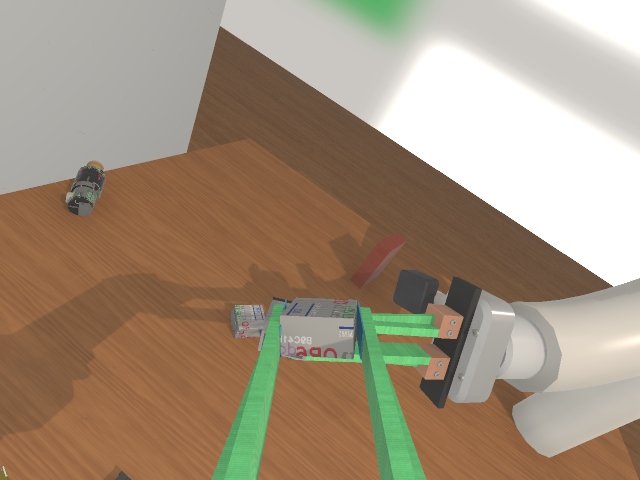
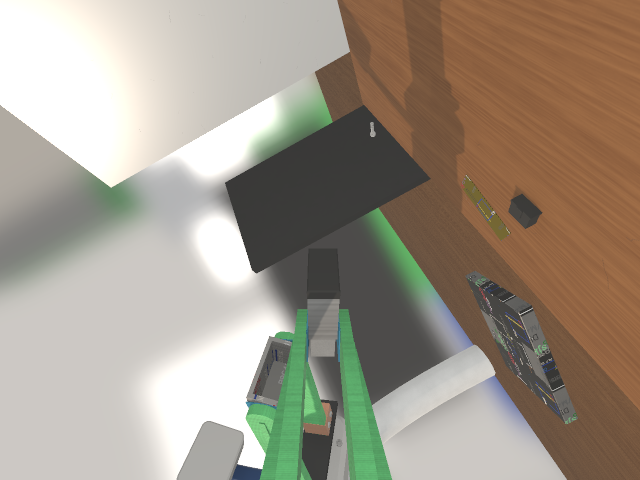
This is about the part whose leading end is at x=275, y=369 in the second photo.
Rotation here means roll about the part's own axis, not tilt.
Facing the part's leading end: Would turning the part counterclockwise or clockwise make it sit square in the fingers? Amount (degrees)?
2° counterclockwise
